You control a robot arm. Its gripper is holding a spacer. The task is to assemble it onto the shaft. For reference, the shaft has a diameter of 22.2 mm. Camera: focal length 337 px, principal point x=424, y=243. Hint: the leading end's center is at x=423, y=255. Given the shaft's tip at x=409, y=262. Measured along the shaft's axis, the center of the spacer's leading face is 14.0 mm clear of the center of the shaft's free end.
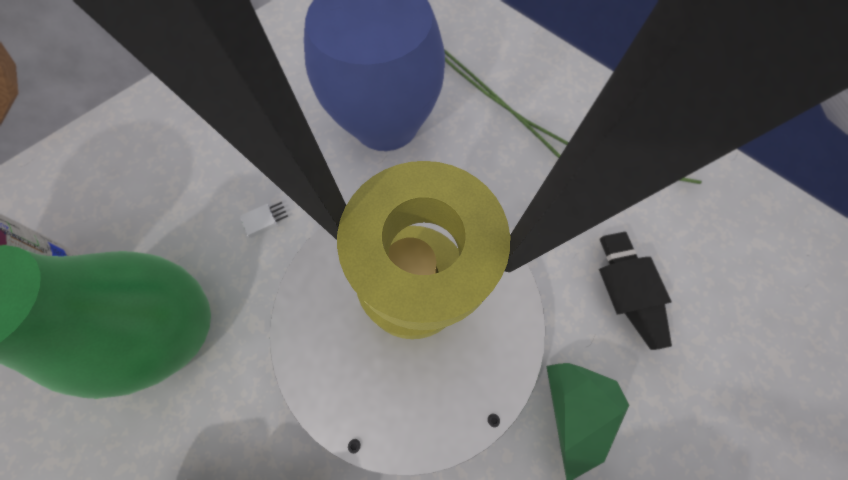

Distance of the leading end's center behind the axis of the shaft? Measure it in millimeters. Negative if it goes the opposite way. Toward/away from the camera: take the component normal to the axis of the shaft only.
-2.0
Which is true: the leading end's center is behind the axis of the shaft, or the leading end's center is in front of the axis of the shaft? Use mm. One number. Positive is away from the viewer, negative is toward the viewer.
-2.0
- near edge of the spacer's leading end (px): x=430, y=329
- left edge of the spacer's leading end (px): x=350, y=260
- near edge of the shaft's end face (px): x=411, y=288
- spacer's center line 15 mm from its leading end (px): x=423, y=241
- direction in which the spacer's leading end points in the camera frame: [0.00, 0.35, 0.94]
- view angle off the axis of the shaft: 17 degrees
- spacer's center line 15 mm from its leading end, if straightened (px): x=423, y=241
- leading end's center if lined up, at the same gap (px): x=408, y=251
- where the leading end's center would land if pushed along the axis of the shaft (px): x=423, y=265
